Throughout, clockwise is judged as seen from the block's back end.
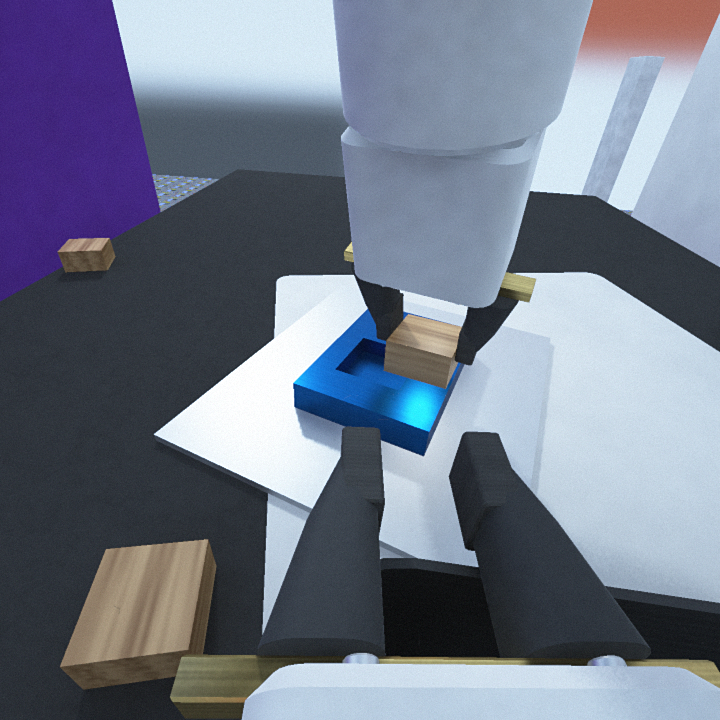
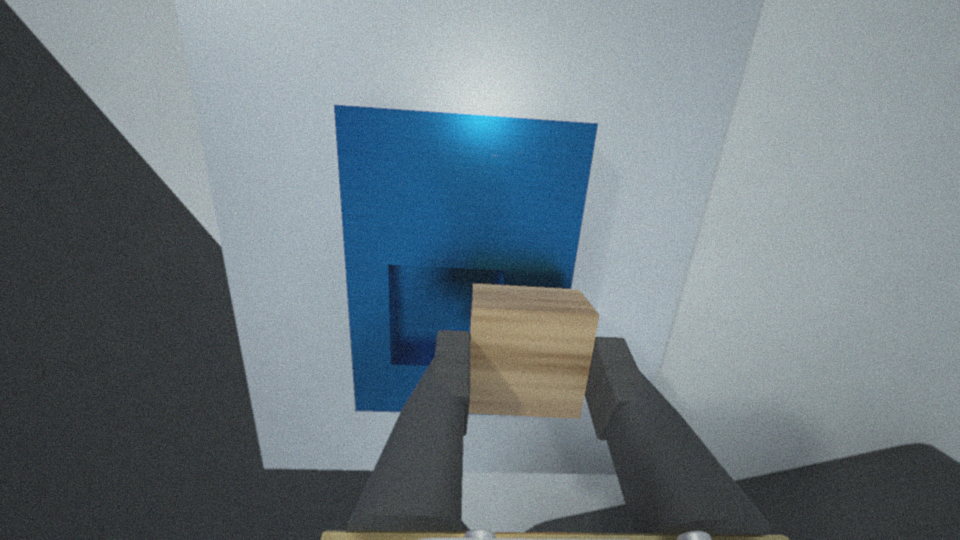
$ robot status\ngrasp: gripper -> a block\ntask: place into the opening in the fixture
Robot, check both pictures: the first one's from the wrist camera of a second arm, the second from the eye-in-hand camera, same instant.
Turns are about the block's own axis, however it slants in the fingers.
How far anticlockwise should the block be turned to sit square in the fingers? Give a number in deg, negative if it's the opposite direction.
0
